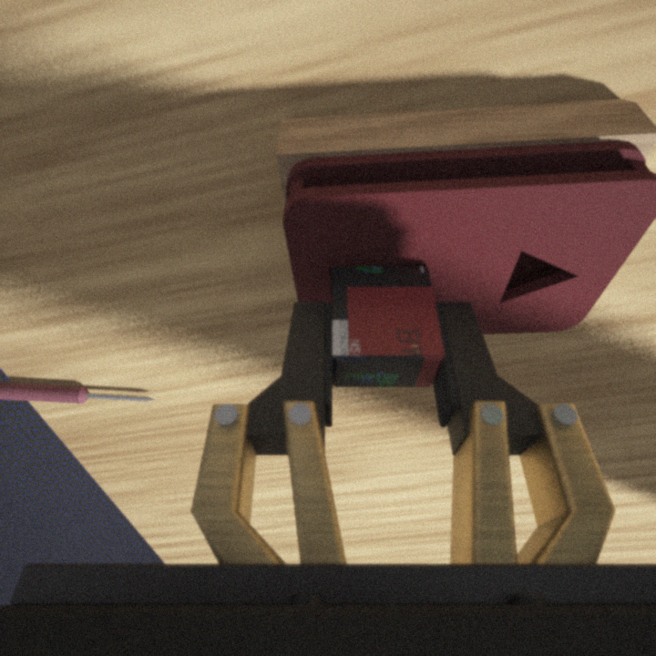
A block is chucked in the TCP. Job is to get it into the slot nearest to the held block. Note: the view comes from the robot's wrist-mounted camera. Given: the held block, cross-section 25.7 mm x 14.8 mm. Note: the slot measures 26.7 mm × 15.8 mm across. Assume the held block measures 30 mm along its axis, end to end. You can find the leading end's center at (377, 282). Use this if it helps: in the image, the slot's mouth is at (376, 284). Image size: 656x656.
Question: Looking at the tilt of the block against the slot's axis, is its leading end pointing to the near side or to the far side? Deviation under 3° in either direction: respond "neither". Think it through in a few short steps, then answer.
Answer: If it were straight, the block would be seen about 49° from end-on
It's seen about 49° from end-on
Its tail end leans 49 - 49 = 0°
So: neither
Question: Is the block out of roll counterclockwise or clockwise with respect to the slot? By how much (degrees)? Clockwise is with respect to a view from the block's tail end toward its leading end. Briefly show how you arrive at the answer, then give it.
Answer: Across its leading end, its midline runs from (335, 282) to (419, 282)
Matched to the slot, that would run from (335, 284) to (419, 280)
So it's rolled about 4° clockwise
So: clockwise, 4°
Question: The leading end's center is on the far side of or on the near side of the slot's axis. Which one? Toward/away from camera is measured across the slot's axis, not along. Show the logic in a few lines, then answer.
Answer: Leading end at (377, 282), slot at (376, 284)
Gap along the axis ≈ 1.3 mm
Pushed straight in, it lands at (377, 279)
Its miss has a component of 5.4 px to the near side
Scale that way ≈ 2.32 px/mm
Offset = 5.4 / 2.32 = 2.3 mm
So: near side
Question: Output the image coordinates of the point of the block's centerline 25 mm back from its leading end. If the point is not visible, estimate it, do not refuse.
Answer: (384, 358)
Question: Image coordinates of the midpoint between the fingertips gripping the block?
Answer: (380, 317)
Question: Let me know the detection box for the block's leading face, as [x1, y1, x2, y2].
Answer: [335, 266, 423, 297]
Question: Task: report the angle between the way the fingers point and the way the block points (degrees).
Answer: 0°
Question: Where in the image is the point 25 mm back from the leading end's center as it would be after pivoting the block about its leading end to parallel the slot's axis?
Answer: (384, 358)
